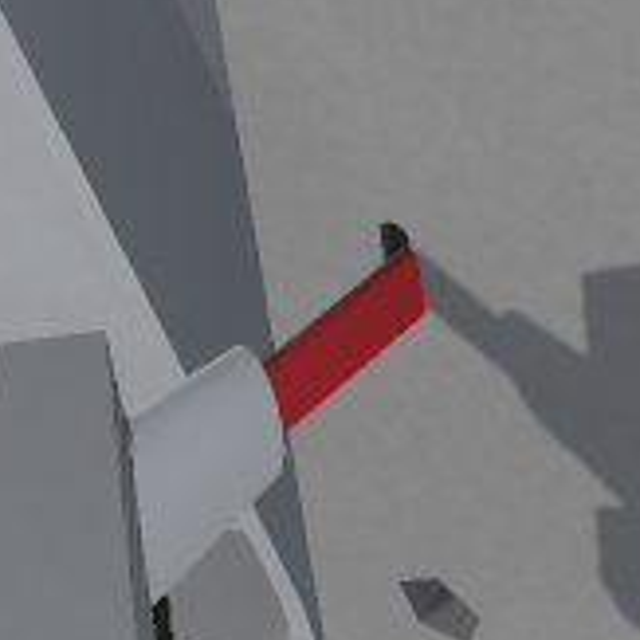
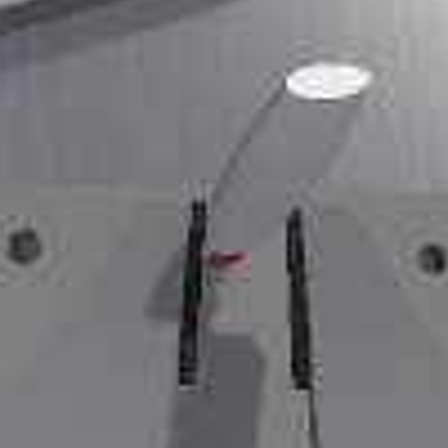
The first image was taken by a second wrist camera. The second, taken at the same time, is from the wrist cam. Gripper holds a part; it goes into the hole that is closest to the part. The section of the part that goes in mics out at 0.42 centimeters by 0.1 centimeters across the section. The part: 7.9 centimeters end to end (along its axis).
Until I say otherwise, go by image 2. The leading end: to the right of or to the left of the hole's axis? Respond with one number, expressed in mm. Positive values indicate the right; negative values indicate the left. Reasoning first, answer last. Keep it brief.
Leading end at [221, 261], hole at [226, 253]
Gap along the axis ≈ 0.5 mm
Pushed straight in, it lands at [221, 261]
Its miss has a component of 5.7 px to the left
Scale that way ≈ 7.03 px/mm
Offset = 5.7 / 7.03 = 0.8 mm
Answer: -0.8

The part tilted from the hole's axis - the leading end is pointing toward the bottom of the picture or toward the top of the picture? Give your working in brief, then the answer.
Leading end at [221, 261]
50 mm back along its center line: [277, 167]
If it were straight, that would be at [213, 226]
The difference has a component of 59.6 px toward the top of the picture
At about 9.52 px/mm, that's 59.6 / 9.52 = 6.3 mm
Its back end leans asin(6.3 / 50) = 7° that way, so its leading end points toward the bottom of the picture
Answer: down

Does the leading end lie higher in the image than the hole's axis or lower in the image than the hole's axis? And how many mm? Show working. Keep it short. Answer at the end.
Leading end at [221, 261], hole at [226, 253]
Gap along the axis ≈ 0.5 mm
Pushed straight in, it lands at [221, 261]
Its miss has a component of 8.6 px toward the bottom of the picture
Scale that way ≈ 7.35 px/mm
Offset = 8.6 / 7.35 = 1.2 mm
Answer: lower, 1.2 mm

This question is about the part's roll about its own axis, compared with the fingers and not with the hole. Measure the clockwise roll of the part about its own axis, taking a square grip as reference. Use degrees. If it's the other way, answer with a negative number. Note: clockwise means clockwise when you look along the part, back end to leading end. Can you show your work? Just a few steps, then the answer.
Across its leading end, its midline runs from [206, 263] to [235, 260]
Square in the fingers, that would run from [206, 260] to [235, 262]
So it's rolled about 9° anticlockwise
Answer: -9

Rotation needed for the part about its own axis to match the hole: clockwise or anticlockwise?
clockwise

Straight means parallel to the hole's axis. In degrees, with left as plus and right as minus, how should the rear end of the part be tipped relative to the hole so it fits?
+8°

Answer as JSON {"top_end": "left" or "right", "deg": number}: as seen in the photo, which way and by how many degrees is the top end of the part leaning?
{"top_end": "right", "deg": 8}
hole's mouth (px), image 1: [397, 257]
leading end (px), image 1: [414, 281]
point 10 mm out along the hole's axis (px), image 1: [299, 386]
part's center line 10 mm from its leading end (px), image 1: [293, 381]
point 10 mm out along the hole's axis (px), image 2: [225, 247]
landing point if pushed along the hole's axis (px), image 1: [418, 275]

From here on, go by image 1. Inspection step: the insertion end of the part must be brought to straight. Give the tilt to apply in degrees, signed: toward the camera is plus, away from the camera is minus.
3°
